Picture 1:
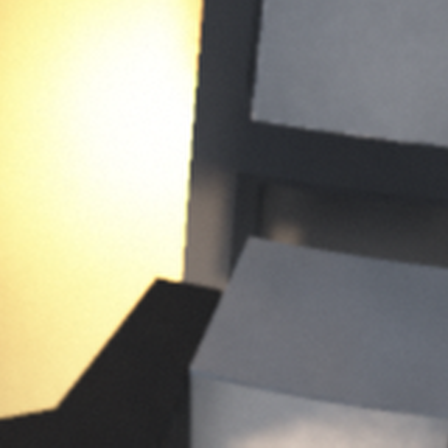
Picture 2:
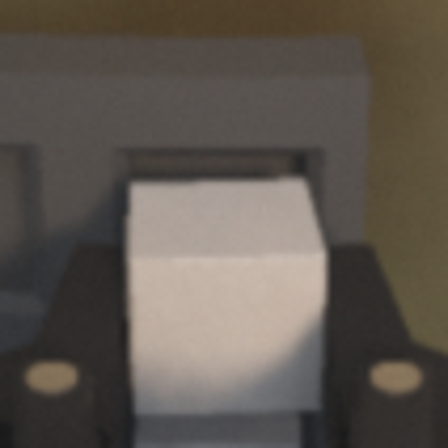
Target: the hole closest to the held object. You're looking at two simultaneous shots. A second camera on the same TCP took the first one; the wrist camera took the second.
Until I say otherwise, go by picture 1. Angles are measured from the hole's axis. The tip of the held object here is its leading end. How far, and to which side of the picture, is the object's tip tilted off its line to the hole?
3° to the right

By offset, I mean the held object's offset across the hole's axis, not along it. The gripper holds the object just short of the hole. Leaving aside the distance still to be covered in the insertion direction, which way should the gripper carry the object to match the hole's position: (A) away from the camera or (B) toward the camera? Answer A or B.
B

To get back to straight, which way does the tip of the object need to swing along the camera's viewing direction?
Away from the camera

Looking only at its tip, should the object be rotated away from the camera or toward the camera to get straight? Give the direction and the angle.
Away from the camera, 4°

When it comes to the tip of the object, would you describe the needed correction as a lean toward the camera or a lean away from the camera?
Away
